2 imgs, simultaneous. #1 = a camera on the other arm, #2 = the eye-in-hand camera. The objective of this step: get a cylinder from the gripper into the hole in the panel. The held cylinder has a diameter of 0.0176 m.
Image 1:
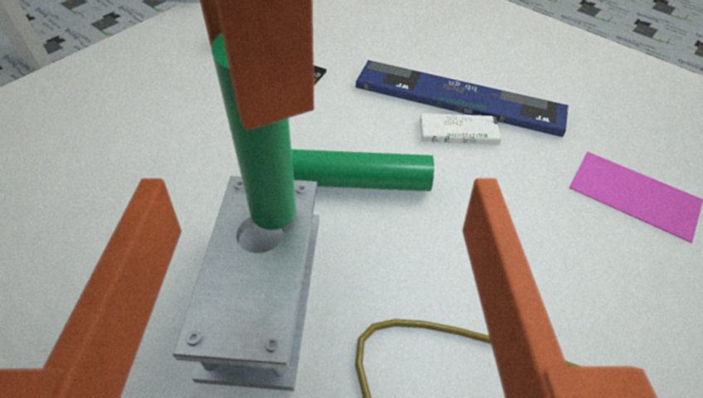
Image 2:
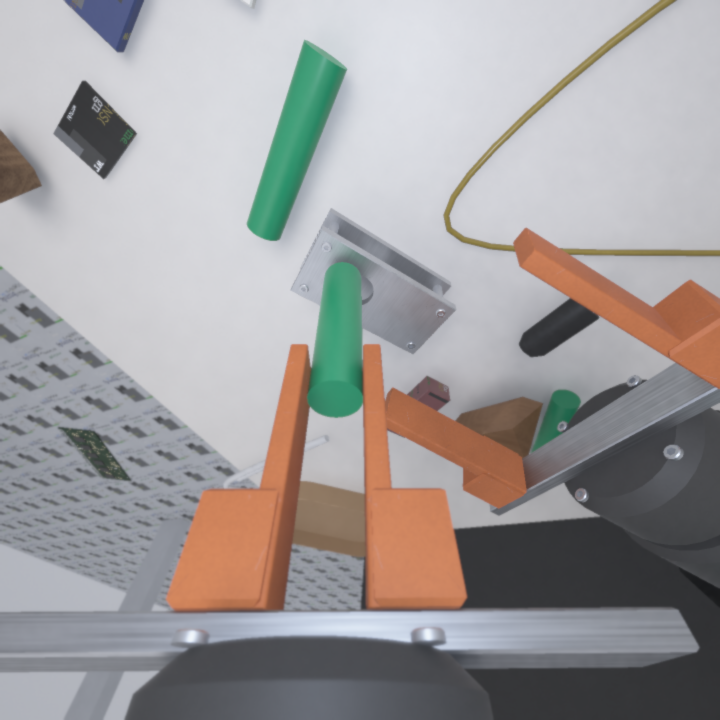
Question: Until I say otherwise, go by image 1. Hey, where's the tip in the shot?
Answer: (273, 210)
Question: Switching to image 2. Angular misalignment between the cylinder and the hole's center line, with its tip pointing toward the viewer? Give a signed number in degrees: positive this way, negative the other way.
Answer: -1
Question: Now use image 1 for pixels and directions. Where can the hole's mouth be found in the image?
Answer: (260, 233)
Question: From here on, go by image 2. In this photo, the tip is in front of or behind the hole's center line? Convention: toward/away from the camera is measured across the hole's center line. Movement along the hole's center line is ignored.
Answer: In front
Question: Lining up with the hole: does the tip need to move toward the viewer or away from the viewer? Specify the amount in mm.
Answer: Away, 6 mm
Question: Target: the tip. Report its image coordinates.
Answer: (342, 279)
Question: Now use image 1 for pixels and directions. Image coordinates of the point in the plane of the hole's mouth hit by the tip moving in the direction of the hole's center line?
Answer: (274, 215)
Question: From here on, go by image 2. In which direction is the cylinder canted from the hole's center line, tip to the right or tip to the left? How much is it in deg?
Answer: Left, 5°
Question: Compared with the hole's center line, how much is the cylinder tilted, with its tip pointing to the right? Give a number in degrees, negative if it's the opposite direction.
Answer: -5
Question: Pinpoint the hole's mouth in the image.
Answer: (355, 290)
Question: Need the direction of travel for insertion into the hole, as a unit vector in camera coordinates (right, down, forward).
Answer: [0.09, -0.67, 0.74]
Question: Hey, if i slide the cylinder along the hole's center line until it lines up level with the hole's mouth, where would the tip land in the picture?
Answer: (343, 276)
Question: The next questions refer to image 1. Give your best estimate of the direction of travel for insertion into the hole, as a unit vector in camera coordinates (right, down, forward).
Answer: [-0.02, 0.62, 0.78]
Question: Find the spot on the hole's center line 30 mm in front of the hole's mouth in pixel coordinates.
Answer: (247, 181)
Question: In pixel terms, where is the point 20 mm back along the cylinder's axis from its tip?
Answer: (268, 179)
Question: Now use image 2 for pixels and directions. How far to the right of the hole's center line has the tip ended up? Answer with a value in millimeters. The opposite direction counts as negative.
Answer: -7
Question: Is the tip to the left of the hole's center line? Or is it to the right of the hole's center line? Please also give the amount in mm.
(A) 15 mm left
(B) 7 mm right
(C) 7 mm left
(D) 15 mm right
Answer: C
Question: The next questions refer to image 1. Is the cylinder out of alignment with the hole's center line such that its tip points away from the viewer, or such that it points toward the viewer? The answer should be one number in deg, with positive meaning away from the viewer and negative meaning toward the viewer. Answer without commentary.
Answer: 5
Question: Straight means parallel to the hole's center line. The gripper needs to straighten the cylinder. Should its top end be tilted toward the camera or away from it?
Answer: away
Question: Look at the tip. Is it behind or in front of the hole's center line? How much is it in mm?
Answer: Behind, 7 mm
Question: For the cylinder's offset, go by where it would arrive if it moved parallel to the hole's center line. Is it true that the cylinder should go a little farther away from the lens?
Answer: No
